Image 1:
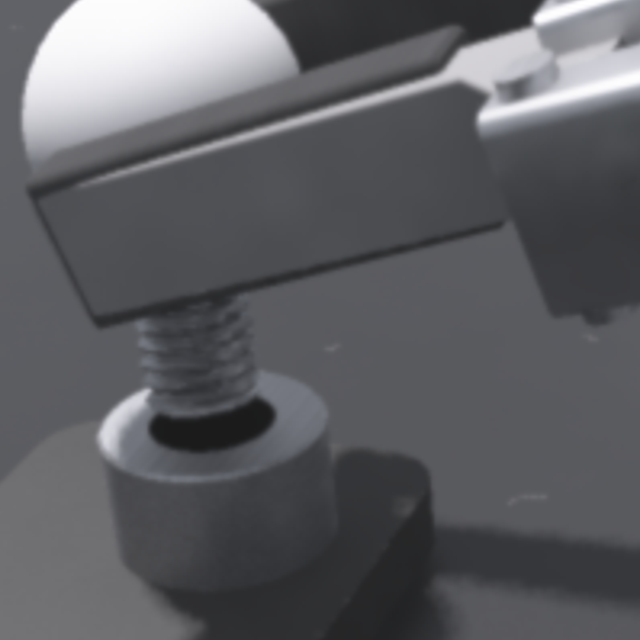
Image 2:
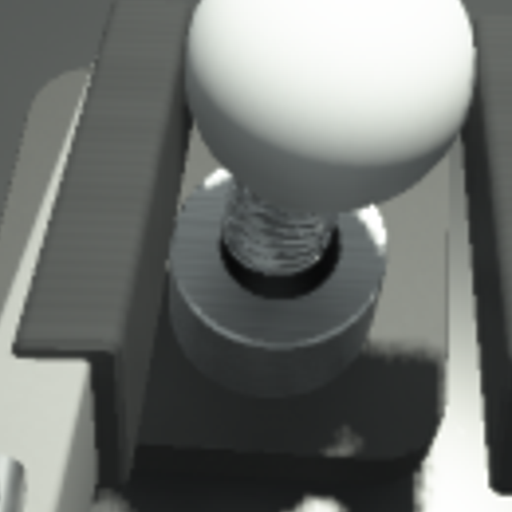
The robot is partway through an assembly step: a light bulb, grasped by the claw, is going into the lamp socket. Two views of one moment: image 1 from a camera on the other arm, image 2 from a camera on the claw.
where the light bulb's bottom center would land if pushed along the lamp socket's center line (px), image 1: (208, 425)
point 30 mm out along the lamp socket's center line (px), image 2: (301, 85)

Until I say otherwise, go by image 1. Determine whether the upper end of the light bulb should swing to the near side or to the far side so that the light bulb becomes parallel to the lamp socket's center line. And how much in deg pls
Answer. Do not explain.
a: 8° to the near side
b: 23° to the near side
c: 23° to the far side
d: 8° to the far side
a

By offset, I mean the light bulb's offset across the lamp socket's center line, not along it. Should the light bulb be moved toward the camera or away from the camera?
away from the camera

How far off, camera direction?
0.8 mm too close to the camera.
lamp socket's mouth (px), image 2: (280, 243)
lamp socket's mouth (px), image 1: (211, 421)
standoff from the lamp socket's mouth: 3.2 mm
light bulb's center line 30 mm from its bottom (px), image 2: (336, 49)
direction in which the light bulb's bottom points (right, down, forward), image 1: [0.14, 0.89, 0.44]
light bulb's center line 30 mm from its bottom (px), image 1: (161, 96)
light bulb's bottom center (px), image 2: (274, 228)
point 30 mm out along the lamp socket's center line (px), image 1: (174, 137)
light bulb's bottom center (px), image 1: (204, 397)
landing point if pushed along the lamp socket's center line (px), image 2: (272, 243)

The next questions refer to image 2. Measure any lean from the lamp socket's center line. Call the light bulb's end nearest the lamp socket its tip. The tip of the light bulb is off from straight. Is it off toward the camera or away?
toward
